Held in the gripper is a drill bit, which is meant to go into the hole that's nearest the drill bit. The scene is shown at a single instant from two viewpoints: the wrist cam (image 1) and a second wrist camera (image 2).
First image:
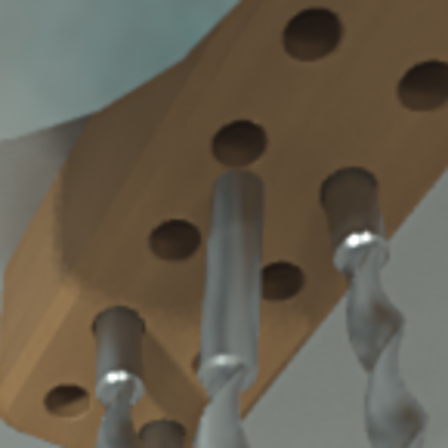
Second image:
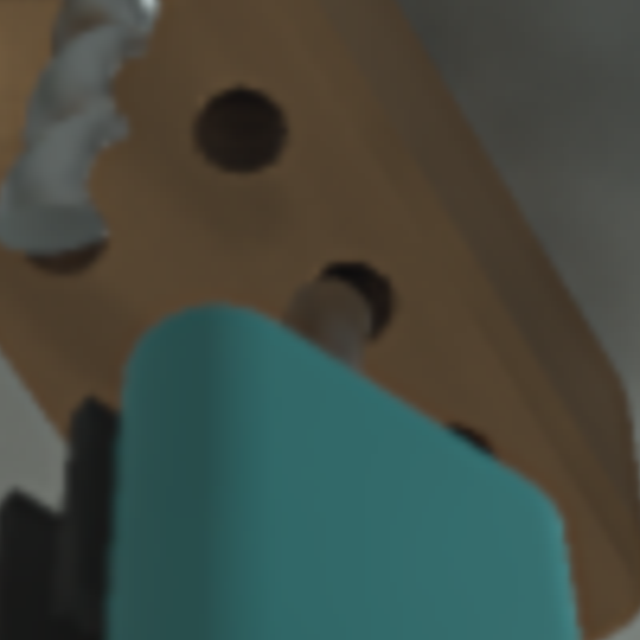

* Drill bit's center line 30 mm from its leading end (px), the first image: [225, 401]
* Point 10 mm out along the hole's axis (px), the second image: [347, 369]
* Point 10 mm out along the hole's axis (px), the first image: [246, 200]
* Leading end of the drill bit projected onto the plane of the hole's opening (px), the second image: [329, 288]
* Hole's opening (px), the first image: [239, 146]
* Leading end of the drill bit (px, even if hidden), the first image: [238, 186]
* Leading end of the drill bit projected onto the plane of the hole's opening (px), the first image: [235, 160]
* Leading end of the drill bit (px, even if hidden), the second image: [328, 318]
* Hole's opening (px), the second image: [350, 305]
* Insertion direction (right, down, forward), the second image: [0.05, -0.50, 0.86]
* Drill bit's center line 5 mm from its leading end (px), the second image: [322, 339]
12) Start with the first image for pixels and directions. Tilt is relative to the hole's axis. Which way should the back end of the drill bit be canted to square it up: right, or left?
It should be canted right.
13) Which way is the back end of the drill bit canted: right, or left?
It's canted left.
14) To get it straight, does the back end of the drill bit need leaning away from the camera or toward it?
Toward the camera
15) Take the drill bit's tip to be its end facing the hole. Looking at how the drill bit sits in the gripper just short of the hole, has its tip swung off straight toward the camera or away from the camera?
Its tip has swung 6° toward the camera.
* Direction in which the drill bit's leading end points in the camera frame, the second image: [0.10, -0.37, 0.92]
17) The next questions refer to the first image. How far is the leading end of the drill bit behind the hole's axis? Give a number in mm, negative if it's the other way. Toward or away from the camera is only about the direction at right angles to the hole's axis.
1.7
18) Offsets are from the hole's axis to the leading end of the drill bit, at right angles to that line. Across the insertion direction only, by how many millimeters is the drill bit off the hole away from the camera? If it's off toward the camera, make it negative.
+1.7 mm
